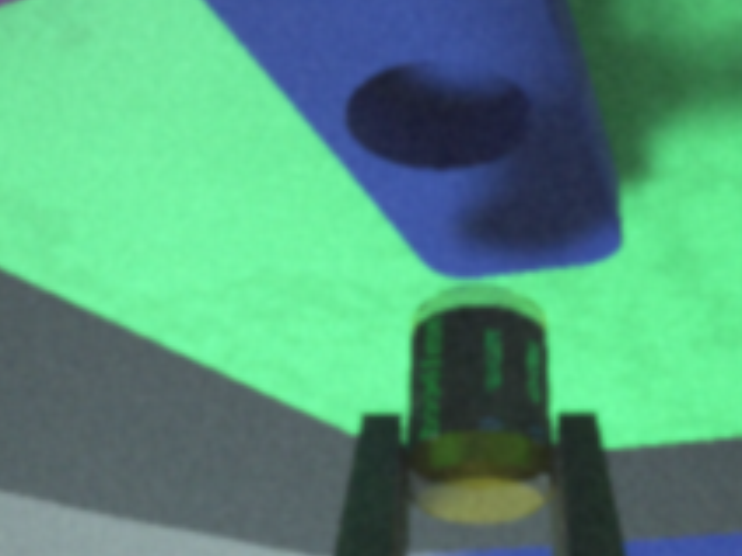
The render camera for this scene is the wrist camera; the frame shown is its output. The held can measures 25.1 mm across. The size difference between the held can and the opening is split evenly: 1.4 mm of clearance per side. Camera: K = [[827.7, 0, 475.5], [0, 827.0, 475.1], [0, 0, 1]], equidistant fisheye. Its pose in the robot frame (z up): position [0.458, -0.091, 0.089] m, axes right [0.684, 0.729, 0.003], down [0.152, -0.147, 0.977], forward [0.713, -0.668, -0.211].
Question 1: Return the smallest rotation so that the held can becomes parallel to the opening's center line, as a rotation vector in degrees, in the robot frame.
[7, 7, 0]
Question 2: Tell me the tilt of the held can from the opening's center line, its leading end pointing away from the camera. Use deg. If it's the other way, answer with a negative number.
10
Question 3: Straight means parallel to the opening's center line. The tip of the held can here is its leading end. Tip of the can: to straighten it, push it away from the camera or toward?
Toward
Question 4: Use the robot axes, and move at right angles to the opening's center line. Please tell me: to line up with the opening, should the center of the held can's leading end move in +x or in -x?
-x
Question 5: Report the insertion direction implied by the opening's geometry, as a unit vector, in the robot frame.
[0.00, 0.00, -1.00]
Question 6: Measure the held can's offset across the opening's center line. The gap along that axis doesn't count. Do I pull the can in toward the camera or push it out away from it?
Pull it in toward the camera, 42 mm.
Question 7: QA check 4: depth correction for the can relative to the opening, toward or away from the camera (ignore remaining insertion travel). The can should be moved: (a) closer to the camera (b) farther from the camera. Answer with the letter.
a
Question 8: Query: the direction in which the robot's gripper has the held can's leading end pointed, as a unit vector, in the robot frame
[0.13, -0.12, -0.98]
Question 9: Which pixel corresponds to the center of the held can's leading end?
(478, 316)
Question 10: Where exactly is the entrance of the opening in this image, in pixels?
(439, 120)
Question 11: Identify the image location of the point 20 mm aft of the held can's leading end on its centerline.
(479, 412)
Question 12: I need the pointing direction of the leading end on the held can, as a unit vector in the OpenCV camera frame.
[0.00, -0.93, 0.38]
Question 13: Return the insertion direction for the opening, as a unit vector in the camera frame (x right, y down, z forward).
[0.00, -0.98, 0.21]
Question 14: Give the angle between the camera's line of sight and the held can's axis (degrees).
57
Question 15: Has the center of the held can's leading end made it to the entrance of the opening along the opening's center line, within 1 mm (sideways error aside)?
No
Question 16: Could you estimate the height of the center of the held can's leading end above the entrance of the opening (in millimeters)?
14
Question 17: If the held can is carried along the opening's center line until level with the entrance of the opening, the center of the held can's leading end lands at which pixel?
(478, 249)
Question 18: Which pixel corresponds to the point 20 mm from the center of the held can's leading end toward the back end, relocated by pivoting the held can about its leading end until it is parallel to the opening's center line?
(479, 420)
